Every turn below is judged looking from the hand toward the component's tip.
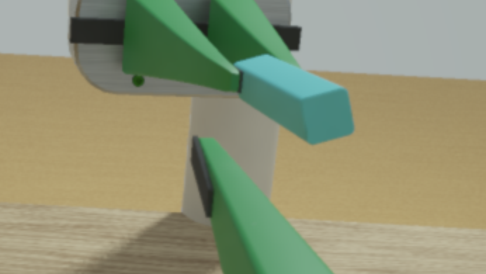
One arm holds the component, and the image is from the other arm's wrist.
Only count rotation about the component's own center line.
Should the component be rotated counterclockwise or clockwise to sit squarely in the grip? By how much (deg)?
counterclockwise, 17°

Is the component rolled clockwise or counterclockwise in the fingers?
clockwise
